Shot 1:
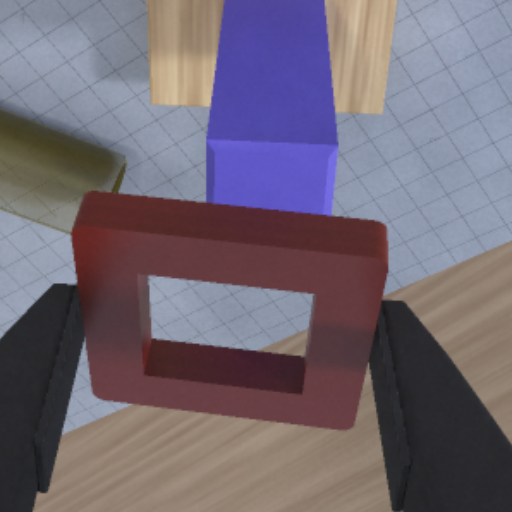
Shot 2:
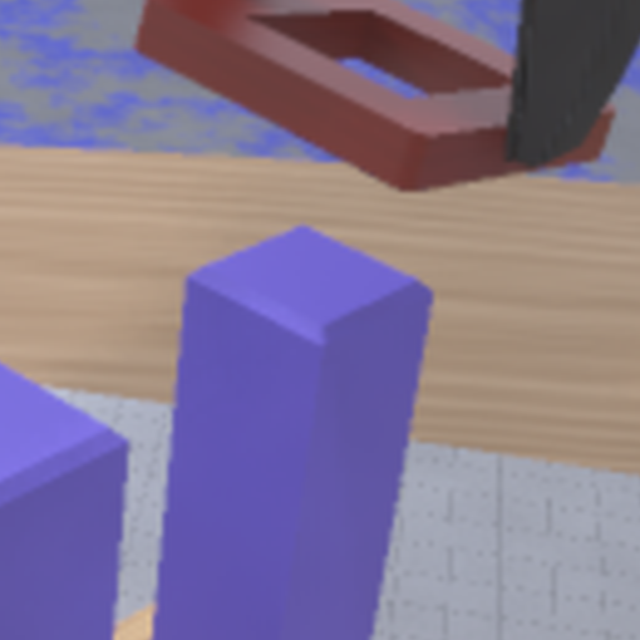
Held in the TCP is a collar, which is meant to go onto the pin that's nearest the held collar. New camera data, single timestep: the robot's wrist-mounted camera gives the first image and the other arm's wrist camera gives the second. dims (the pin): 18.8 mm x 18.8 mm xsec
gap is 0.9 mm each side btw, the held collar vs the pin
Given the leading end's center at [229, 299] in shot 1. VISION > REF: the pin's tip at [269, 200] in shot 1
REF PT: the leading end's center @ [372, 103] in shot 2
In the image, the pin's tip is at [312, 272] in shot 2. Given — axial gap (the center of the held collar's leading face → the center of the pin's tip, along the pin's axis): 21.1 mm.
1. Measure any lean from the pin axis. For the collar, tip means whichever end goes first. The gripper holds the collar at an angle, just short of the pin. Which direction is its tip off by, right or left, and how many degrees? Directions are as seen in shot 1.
Right, 4 degrees

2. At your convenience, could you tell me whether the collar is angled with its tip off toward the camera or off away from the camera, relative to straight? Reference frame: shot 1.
Toward

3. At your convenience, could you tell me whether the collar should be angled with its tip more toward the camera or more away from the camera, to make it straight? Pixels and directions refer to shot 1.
Away

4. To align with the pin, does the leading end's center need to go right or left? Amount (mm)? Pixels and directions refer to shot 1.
4.7 mm right
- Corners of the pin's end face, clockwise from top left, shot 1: [214, 152], [328, 157], [320, 245], [213, 240]
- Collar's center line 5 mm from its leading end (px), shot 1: [224, 332]
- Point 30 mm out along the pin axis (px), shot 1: [265, 355]
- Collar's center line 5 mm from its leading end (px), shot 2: [385, 57]
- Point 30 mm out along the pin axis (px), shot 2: [346, 6]
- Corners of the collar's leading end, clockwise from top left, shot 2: [125, 48], [346, 31], [605, 161], [405, 196]
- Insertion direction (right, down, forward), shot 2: [-0.06, 0.81, 0.58]
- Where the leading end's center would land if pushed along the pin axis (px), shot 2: [346, 290]
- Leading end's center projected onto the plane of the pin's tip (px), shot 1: [236, 198]
